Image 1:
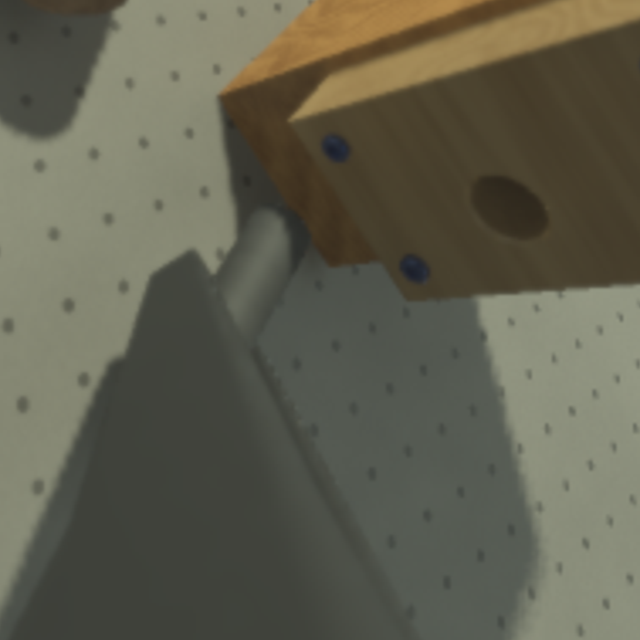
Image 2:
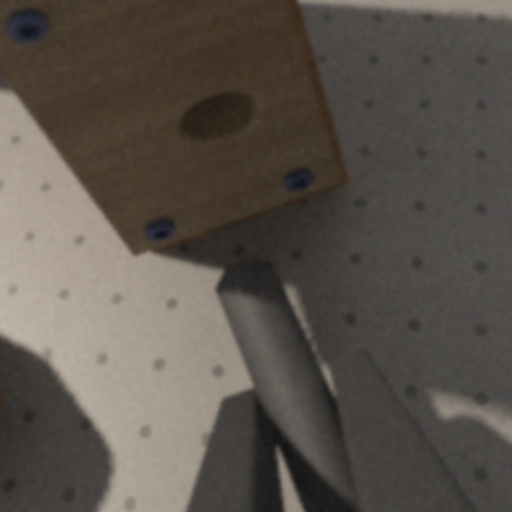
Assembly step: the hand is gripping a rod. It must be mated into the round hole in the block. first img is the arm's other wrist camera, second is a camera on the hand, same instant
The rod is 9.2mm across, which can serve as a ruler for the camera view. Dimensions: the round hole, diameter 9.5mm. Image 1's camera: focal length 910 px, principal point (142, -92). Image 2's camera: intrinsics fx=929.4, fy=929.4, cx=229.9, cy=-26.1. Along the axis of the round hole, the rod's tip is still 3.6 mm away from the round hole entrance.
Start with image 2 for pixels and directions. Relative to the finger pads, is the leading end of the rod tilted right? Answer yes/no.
no

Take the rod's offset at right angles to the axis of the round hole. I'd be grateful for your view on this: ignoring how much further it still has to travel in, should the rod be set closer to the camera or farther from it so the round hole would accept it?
closer

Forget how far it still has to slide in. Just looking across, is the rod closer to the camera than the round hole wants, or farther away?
farther away

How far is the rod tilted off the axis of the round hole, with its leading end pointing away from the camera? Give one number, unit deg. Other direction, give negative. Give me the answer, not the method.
1

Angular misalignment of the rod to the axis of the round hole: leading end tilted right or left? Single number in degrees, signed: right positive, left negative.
-7

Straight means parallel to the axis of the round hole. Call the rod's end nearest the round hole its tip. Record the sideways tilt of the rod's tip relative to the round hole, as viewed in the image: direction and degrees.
Left, 7°
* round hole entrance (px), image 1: (506, 210)
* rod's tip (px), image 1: (285, 221)
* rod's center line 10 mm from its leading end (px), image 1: (254, 273)
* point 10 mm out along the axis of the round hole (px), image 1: (477, 264)
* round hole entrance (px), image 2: (220, 120)
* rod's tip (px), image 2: (242, 272)
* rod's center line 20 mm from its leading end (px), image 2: (299, 404)
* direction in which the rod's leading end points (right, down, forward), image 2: [-0.36, -0.64, 0.68]
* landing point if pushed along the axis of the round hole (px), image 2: (236, 250)
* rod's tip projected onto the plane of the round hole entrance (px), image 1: (297, 206)

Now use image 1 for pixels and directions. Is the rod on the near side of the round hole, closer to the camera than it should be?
No

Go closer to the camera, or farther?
Closer.

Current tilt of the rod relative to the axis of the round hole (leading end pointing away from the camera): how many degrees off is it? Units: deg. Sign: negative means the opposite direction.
-3
